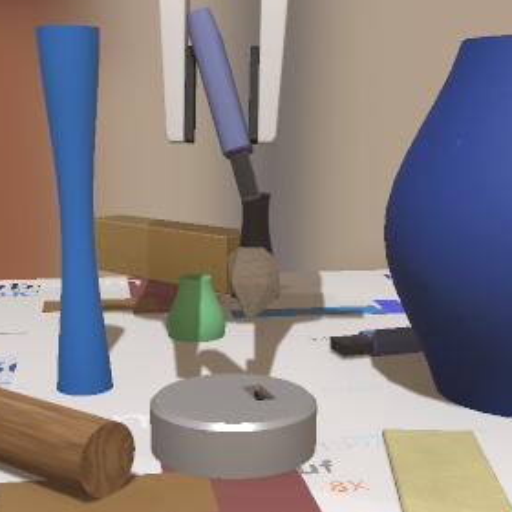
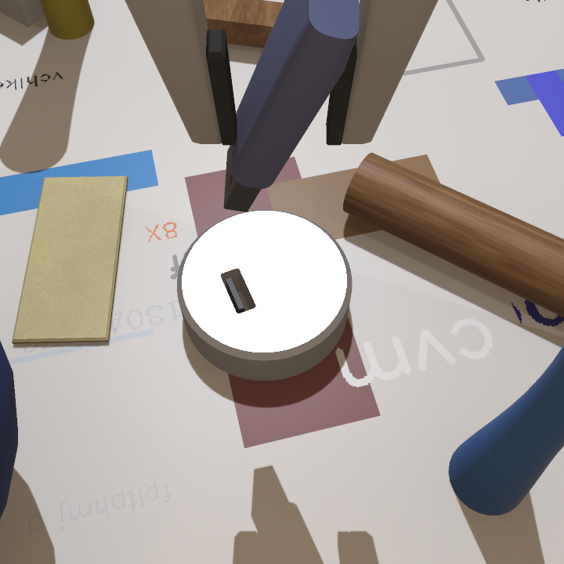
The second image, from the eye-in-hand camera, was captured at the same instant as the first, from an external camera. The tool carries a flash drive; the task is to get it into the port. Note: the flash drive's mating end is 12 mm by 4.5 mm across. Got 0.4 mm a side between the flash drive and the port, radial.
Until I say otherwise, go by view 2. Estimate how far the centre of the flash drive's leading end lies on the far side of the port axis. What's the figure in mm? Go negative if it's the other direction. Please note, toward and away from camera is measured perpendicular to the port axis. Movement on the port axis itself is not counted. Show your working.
View 2: leading end at (237, 181), port at (237, 290)
View 1: leading end at (251, 197), port at (258, 392)
Let g be the gap along the axis, d the offset away from view 2's camera, and s the offset to the right in view 2
s ≈ 2.2 mm
In view 2 it looks 19.9 mm out along the axis: 0.5 g + 0.87 d - 0.01 s = 19.9
In view 1 it looks 52.1 mm out along the axis: 0.95 g - 0.32 d - 0.02 s = 52.1
Solving: g = 52.4 mm, d = -7.2 mm
So: -7.2
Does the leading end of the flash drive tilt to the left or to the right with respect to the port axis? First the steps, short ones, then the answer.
Leading end at (237, 181)
30 mm back along its center line: (285, 88)
If it were straight, that would be at (225, 50)
The difference has a component of 55.6 px to the right
At about 6.91 px/mm, that's 55.6 / 6.91 = 8.0 mm
Its rear end leans asin(8.0 / 30) = 15° that way, so its leading end points to the left
So: left
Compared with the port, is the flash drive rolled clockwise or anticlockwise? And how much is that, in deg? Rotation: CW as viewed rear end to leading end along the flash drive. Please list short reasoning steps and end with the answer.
Across its leading end, its midline runs from (225, 179) to (249, 183)
Matched to the port, that would run from (225, 184) to (248, 179)
So it's rolled about 23° clockwise
So: 23 degrees clockwise
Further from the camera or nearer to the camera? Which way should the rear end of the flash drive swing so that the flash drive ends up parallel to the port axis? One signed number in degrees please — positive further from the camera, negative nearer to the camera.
13
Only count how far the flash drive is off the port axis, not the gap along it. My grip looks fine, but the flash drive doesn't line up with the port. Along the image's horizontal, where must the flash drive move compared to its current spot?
To the left of it.
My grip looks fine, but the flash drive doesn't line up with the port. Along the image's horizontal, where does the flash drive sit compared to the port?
To the right of it.
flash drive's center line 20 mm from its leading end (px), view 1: (230, 124)
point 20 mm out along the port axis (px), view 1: (259, 322)
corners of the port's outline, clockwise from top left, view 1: (242, 386), (260, 385), (275, 399), (257, 400)
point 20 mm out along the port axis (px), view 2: (233, 247)
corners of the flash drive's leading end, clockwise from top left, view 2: (227, 150), (250, 154), (247, 213), (223, 209)
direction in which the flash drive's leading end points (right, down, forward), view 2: [-0.29, 0.31, 0.90]
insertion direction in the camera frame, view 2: [0.00, 0.51, 0.86]
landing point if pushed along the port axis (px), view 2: (249, 315)
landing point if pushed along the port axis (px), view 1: (249, 384)
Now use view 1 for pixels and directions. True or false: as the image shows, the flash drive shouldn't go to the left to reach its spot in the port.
True
